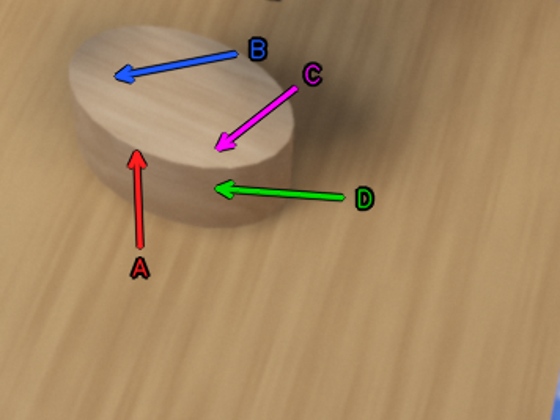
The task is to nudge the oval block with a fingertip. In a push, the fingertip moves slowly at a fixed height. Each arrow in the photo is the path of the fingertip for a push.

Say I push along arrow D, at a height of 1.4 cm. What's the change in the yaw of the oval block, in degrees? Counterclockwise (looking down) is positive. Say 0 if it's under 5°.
-14
